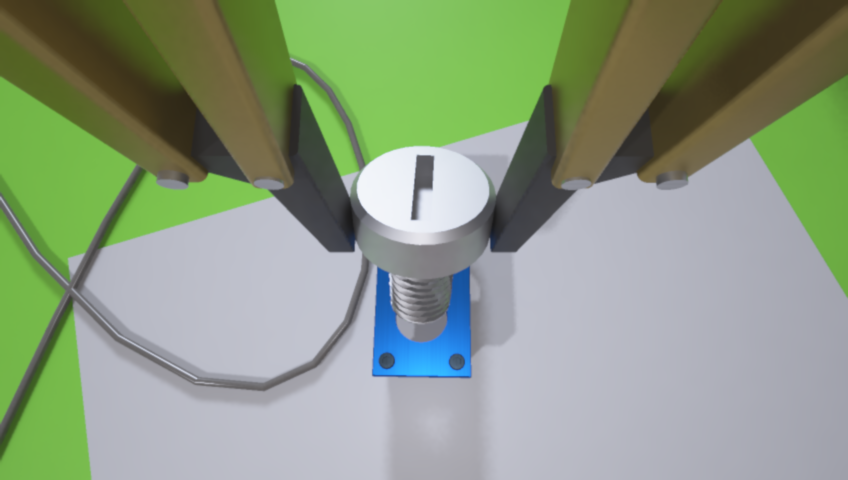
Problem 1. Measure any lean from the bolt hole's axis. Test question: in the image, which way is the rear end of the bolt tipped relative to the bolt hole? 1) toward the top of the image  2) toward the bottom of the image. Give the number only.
1

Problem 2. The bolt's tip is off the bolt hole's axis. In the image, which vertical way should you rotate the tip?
Up
